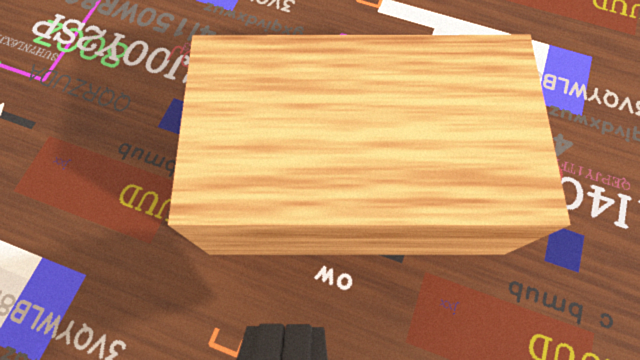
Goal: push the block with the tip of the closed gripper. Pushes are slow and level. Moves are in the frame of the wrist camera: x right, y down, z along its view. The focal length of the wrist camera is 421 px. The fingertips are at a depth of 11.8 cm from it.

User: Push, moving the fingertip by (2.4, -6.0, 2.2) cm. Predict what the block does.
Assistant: It slides along with almost no turn.

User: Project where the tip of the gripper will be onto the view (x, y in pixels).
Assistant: (363, 139)

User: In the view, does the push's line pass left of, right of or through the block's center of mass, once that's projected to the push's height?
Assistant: Through it
